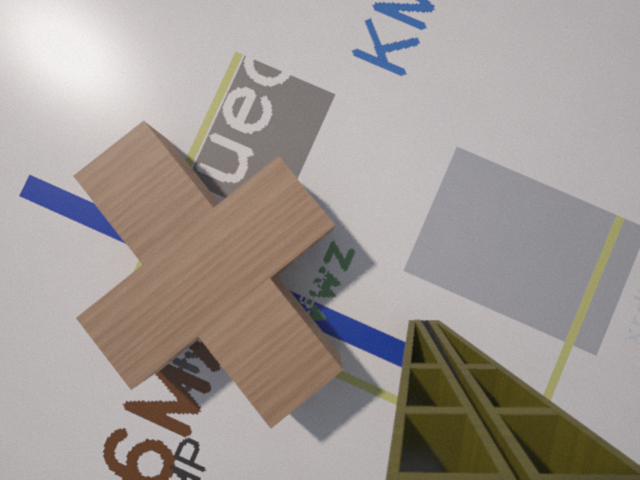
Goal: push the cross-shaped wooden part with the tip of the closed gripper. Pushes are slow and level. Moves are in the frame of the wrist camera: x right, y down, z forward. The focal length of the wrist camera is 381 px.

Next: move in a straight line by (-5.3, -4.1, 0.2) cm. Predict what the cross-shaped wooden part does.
It slides, and turns counterclockwise by about 20° (seen from above).

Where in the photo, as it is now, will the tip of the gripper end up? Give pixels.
(257, 214)

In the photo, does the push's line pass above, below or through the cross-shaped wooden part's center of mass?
Above it

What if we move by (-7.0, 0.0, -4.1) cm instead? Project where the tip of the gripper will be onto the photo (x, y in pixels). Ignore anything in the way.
(139, 398)
